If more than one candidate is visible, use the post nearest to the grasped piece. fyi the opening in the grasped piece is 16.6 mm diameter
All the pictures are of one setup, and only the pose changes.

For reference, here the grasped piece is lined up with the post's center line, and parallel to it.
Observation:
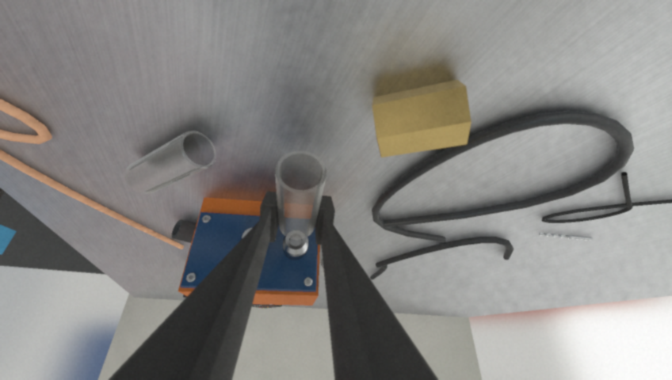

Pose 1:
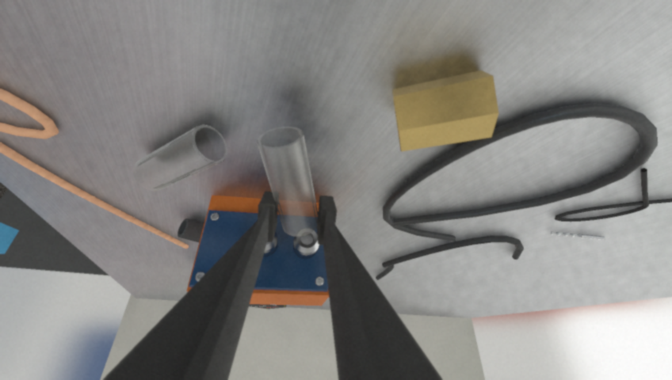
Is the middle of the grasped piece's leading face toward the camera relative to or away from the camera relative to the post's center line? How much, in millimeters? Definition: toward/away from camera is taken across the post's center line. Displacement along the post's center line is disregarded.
1.1 mm toward
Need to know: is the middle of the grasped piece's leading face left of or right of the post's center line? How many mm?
4.6 mm left
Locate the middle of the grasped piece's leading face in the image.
[301, 223]
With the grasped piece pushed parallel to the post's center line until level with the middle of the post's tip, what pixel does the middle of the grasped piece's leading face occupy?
[299, 238]
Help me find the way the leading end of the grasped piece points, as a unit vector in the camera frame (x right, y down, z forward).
[0.10, 0.79, 0.61]

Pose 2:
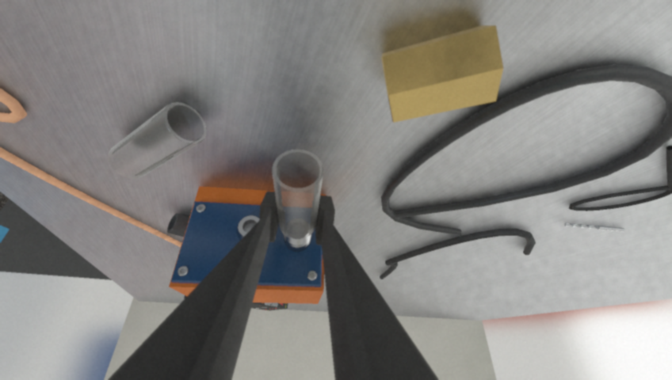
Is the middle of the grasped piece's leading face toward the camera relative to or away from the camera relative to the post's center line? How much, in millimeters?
0.0 mm
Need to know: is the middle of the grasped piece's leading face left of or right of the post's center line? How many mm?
0.0 mm
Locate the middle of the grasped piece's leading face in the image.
[297, 222]
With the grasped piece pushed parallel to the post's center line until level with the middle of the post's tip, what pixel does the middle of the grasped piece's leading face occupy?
[297, 228]
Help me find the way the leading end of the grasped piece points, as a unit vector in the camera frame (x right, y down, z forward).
[-0.12, 0.51, 0.85]
